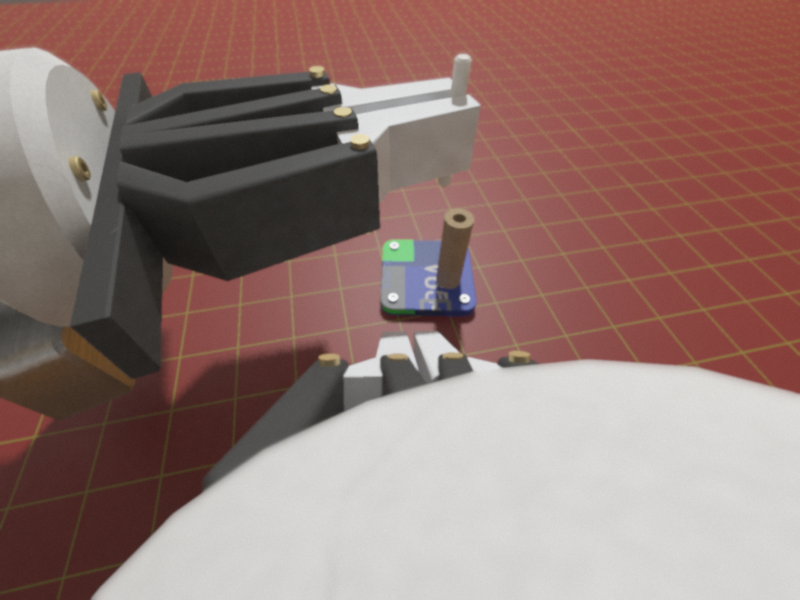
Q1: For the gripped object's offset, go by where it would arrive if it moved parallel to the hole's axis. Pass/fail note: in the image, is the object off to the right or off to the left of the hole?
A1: Off to the left
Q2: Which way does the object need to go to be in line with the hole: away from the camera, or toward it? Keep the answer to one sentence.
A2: It needs to go toward the camera.
